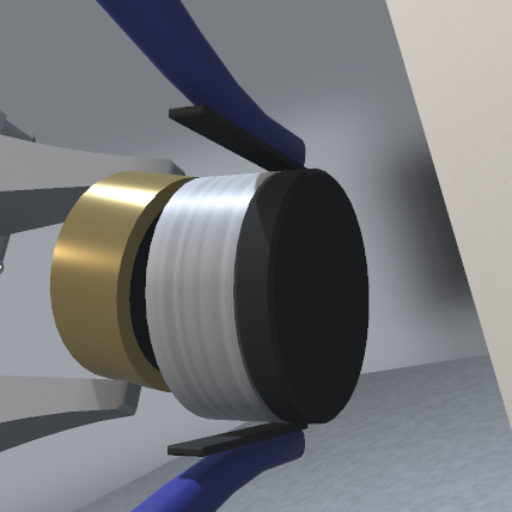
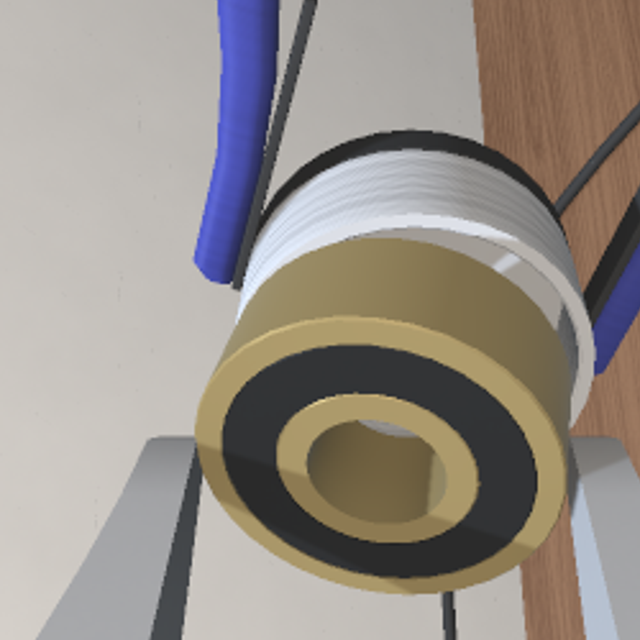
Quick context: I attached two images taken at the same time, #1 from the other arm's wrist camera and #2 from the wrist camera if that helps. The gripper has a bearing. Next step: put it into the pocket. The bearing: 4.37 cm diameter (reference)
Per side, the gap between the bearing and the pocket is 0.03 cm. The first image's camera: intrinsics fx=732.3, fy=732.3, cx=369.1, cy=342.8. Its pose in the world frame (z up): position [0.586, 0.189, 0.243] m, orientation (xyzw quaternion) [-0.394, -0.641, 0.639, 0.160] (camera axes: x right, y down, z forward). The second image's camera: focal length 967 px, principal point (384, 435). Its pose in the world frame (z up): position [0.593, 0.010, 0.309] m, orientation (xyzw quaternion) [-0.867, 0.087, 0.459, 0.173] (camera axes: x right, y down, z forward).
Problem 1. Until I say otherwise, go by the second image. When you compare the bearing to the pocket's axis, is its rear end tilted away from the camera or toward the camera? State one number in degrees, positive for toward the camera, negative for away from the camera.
0
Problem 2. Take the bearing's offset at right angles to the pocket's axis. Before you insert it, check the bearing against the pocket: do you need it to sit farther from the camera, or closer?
Farther
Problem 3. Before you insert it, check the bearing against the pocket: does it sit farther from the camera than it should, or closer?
Closer
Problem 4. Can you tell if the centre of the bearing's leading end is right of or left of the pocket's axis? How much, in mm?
1.8 mm left
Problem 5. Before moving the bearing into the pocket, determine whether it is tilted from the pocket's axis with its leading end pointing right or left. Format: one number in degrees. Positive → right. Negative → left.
10
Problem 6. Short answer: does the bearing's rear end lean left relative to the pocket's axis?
yes
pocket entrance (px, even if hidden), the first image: (219, 299)
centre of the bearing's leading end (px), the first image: (193, 287)
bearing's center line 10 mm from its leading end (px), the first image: (154, 280)
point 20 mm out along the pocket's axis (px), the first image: (136, 300)
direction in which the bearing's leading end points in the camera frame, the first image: [0.91, 0.17, -0.38]
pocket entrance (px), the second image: (412, 377)
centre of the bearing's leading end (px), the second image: (398, 388)
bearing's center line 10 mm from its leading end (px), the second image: (385, 440)
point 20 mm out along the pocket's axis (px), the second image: (415, 481)
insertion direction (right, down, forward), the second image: [0.00, -0.66, 0.75]
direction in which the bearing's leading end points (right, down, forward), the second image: [0.17, -0.66, 0.73]
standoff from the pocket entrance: 5.1 mm
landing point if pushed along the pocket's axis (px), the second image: (398, 364)
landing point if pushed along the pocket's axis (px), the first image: (215, 286)
